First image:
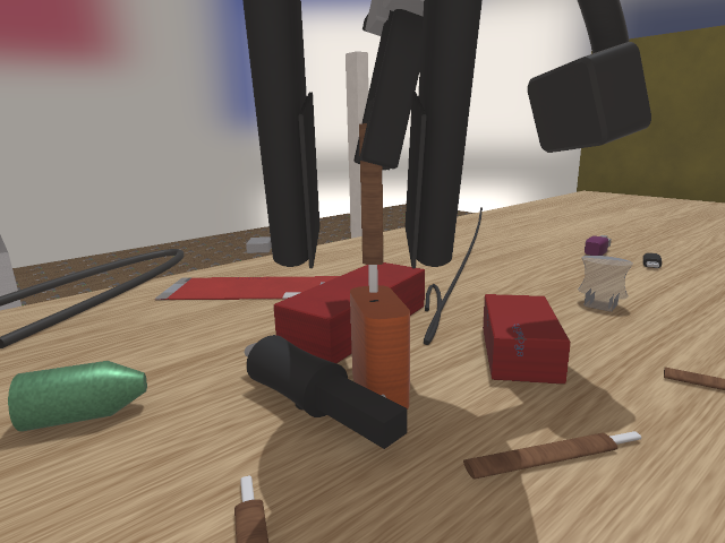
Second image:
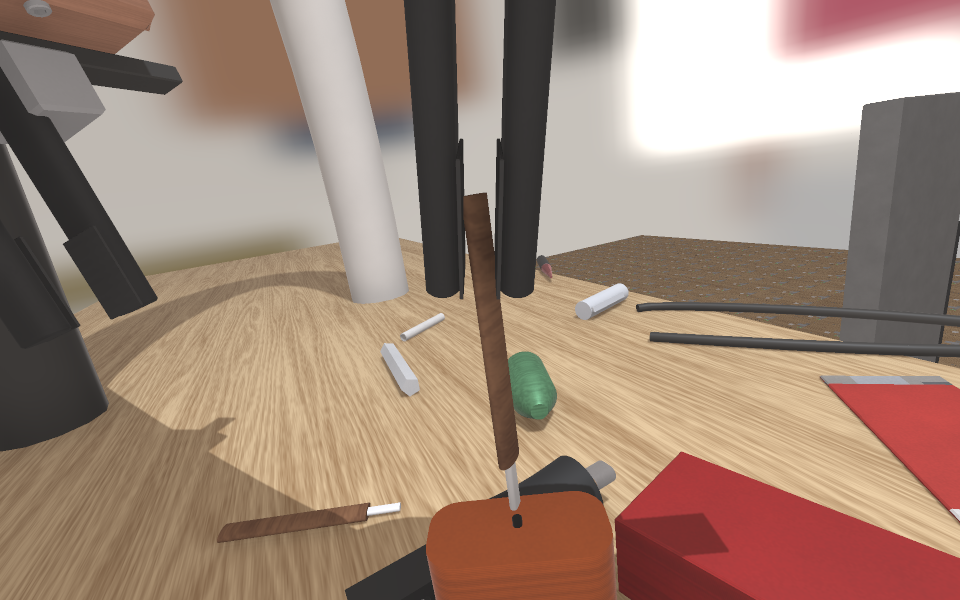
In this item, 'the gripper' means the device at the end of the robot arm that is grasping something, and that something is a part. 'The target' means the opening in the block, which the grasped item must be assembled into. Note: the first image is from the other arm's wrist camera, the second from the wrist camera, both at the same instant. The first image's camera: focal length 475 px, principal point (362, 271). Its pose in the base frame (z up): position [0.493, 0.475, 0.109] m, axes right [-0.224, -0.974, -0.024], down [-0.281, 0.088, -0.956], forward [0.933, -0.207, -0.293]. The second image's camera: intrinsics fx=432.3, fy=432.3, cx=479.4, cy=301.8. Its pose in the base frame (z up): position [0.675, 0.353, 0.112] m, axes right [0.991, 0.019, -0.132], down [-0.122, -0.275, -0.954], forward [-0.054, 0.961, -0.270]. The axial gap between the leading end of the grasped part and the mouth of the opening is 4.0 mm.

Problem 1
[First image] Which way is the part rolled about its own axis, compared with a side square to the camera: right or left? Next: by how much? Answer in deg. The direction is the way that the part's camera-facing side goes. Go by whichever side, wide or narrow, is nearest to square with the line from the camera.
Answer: Unclear from this view: somewhere between 16° left and 45° right. A closer look or another angle would help.

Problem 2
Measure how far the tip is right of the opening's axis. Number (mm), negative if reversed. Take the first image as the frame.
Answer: 0

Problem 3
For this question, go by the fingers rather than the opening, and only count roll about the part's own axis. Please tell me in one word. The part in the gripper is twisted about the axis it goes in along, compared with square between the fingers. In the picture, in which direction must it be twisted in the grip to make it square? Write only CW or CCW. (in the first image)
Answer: CCW

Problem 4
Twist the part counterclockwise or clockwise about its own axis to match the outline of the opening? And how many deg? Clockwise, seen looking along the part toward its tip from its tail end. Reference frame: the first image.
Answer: 21° counterclockwise
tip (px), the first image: (373, 291)
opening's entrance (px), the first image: (374, 300)
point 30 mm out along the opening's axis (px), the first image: (373, 229)
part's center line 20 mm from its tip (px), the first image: (372, 244)
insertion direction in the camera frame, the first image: [0.02, 0.96, 0.29]
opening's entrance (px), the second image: (517, 520)
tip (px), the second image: (515, 504)
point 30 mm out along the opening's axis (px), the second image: (500, 398)
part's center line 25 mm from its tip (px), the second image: (501, 402)
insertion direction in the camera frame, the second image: [0.13, 0.95, 0.27]
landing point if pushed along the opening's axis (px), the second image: (517, 519)
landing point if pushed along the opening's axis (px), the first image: (373, 300)

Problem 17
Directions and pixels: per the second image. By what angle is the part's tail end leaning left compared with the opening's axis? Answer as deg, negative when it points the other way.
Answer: 0
